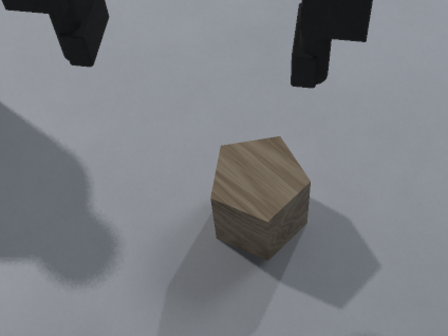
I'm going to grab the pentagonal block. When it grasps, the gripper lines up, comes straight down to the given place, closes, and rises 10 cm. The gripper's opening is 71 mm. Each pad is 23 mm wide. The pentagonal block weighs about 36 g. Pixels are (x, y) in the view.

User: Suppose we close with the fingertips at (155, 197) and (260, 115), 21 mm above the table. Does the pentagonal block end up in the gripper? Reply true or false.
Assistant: false
